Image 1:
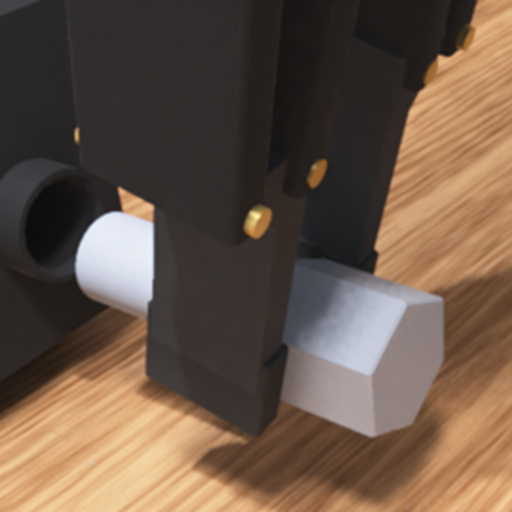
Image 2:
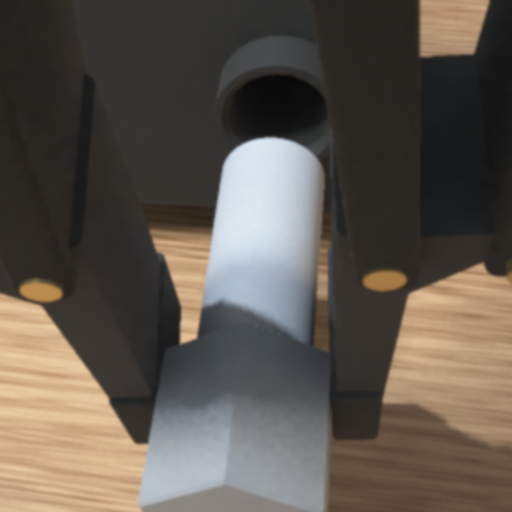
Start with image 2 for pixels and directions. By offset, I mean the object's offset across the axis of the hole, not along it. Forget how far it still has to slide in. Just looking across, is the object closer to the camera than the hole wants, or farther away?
farther away
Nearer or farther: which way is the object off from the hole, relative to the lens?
Farther
